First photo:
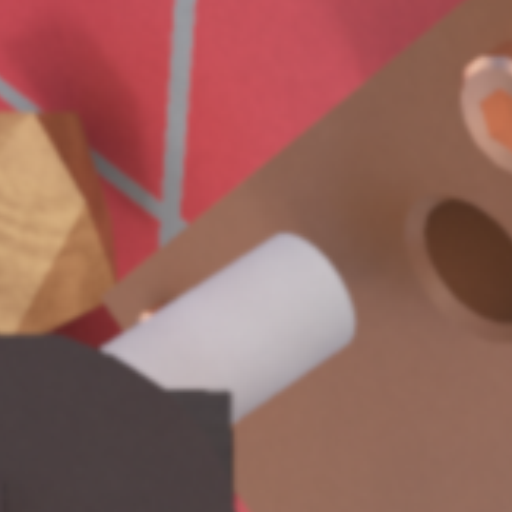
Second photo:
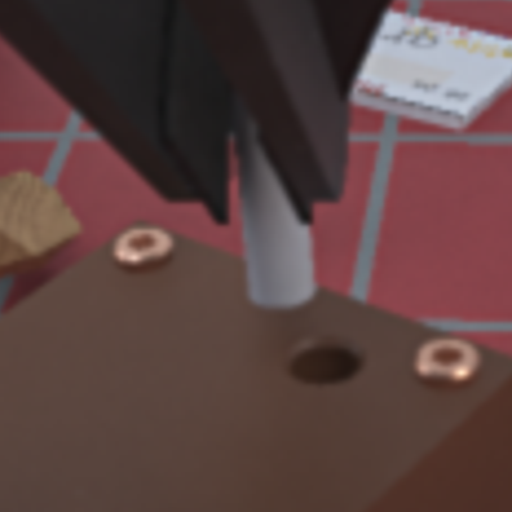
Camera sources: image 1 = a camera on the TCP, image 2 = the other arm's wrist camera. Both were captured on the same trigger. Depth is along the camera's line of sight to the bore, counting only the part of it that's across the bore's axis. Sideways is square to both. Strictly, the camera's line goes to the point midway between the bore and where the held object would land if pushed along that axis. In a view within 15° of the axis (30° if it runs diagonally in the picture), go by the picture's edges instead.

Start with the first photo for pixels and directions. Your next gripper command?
Tilt the gripped spacer's tail end 3° toward the bottom of the picture and 3° toward the viewer, pivoting on its tip. Shift the gripped spacer 3.9 mm toward the bottom of the picture and 7.4 mm toward the viewer. Then push it straight in.
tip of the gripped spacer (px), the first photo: (309, 290)
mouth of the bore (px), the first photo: (469, 269)
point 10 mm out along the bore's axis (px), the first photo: (331, 378)
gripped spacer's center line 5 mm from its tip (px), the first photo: (236, 339)
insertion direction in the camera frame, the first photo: [0.72, -0.41, 0.56]
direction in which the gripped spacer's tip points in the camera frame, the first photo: [0.77, -0.40, 0.50]
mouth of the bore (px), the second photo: (324, 360)
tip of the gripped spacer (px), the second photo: (282, 291)
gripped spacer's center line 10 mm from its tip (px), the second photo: (273, 200)
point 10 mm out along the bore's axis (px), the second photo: (318, 272)
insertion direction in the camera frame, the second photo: [-0.03, 0.82, 0.58]
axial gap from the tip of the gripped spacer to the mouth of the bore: 3.3 mm
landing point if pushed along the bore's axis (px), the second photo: (284, 318)
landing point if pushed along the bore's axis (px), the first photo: (353, 258)
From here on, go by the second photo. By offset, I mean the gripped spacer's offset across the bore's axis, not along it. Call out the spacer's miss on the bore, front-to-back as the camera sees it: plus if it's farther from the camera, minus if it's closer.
+7.6 mm
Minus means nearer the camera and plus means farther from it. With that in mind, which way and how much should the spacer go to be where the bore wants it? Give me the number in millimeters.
-7.6 mm
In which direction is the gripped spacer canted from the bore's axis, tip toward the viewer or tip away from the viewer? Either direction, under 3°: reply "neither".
toward
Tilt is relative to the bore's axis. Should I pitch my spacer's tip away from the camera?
Yes.
